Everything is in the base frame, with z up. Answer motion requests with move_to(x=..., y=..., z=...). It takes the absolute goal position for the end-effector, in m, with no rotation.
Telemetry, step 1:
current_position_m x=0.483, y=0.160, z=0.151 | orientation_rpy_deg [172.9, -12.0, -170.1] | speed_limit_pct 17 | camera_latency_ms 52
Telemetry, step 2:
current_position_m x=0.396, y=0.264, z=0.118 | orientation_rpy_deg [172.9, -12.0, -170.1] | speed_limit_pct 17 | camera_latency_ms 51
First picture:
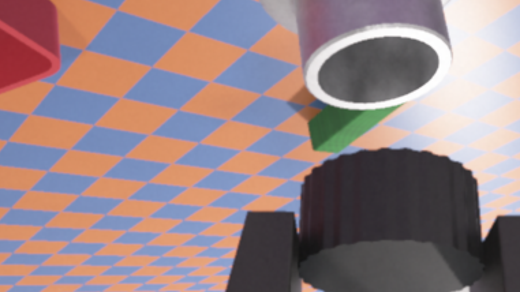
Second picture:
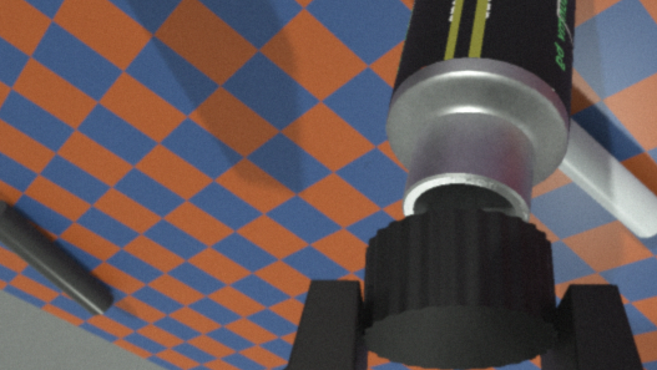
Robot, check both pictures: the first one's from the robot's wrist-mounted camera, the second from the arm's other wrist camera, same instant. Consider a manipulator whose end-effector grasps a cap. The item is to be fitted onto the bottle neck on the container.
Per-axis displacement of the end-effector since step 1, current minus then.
x=-0.087, y=0.104, z=-0.033

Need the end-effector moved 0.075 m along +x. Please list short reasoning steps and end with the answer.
Now at x=0.396, y=0.264, z=0.118
Move by x=0.075, y=0.000, z=0.000
x: 0.396 + 0.075 = 0.471
y: 0.264 + 0.000 = 0.264
z: 0.118 + 0.000 = 0.118
Answer: move_to(x=0.471, y=0.264, z=0.118)
